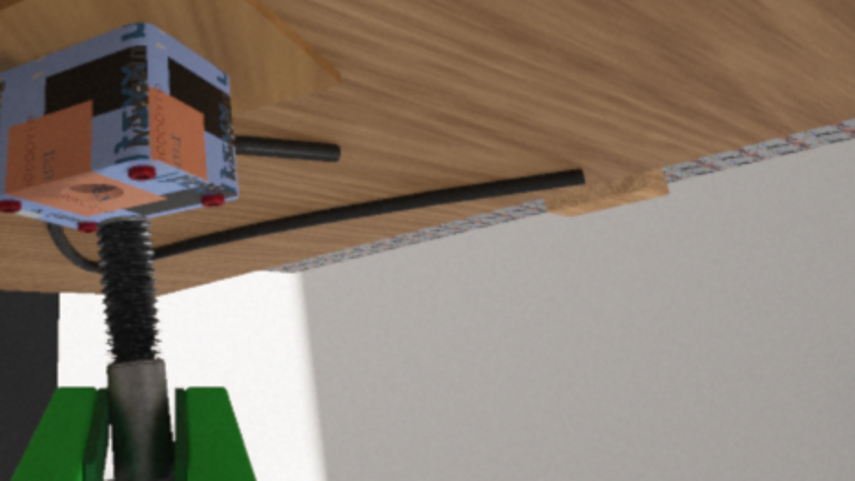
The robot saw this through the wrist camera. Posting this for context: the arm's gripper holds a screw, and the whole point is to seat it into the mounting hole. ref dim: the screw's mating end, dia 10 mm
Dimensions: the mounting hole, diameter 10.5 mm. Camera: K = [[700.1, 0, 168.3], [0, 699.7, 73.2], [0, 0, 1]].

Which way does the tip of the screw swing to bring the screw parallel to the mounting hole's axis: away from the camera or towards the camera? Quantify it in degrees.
Away, 1°

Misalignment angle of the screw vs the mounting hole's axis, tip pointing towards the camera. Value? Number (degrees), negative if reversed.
+1

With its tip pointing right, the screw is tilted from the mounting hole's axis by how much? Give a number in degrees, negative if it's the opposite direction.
-4

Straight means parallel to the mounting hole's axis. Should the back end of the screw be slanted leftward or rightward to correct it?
It should be slanted leftward.

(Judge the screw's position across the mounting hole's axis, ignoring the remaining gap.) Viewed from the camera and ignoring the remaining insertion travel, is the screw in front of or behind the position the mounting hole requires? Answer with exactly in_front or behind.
in_front

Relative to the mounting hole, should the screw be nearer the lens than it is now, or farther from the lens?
Farther

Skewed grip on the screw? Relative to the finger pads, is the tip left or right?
Left
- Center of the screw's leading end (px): x=123, y=221
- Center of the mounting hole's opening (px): x=92, y=192
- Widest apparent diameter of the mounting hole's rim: 50 px
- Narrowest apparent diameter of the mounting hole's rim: 14 px
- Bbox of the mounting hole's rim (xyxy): [67, 185, 117, 199]
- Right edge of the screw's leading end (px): x=150, y=219
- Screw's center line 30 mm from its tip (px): x=139, y=410
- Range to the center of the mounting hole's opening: 15.2 cm
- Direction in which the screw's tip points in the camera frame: [-0.11, -0.91, 0.41]
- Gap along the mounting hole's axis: 12.1 mm
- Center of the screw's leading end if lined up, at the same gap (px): x=92, y=250
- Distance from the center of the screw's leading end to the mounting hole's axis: 24.2 mm
